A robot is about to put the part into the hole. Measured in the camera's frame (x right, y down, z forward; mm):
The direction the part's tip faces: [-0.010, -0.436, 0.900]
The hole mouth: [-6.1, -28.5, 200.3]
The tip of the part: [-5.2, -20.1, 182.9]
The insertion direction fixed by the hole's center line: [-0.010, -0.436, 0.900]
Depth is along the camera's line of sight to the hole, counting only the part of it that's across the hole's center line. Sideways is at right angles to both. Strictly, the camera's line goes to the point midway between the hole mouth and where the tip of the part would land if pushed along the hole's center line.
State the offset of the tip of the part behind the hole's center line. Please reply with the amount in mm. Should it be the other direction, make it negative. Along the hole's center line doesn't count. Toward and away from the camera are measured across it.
0
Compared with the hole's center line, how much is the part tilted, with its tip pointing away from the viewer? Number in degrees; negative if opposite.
0
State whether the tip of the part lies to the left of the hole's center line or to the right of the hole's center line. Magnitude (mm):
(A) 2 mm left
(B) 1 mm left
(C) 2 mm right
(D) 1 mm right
D
